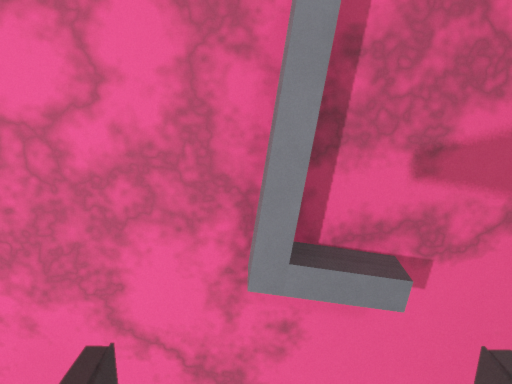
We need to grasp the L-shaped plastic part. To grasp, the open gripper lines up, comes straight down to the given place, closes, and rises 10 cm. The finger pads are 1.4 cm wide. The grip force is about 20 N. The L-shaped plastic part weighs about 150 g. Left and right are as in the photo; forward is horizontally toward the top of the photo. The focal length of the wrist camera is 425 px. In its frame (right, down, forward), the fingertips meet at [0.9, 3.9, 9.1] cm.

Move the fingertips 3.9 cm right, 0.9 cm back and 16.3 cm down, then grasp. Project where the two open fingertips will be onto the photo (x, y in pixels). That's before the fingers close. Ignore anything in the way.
[270, 190] and [401, 191]

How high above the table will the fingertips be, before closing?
1.5 cm

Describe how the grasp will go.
A finger hits the L-shaped plastic part on the way in.
